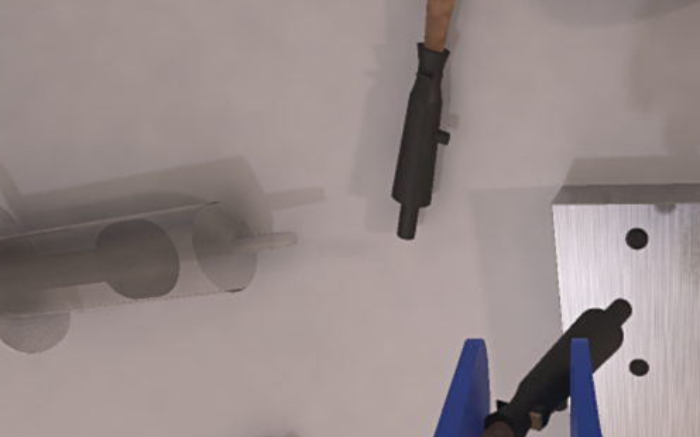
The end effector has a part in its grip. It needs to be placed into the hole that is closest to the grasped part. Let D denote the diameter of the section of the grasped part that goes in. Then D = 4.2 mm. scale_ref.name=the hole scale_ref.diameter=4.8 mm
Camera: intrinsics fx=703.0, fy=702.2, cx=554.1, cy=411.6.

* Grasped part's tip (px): [622, 308]
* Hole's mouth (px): [636, 238]
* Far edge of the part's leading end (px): [619, 317]
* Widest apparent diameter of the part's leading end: 23 px
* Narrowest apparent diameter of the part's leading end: 19 px
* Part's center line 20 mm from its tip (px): [571, 360]
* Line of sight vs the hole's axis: 22.1°
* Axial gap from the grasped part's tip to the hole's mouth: 23.3 mm
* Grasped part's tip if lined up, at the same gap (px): [621, 287]
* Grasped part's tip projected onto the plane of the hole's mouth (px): [637, 258]
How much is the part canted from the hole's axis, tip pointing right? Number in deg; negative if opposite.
+15.5
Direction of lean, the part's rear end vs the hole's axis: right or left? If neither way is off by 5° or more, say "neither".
Left
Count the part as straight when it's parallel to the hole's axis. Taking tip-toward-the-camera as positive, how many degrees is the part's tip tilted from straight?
5.1 degrees
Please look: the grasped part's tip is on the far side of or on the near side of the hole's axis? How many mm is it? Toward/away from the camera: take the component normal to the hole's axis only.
4.0 mm to the far side
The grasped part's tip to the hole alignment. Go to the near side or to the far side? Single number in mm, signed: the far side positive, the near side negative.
-4.0
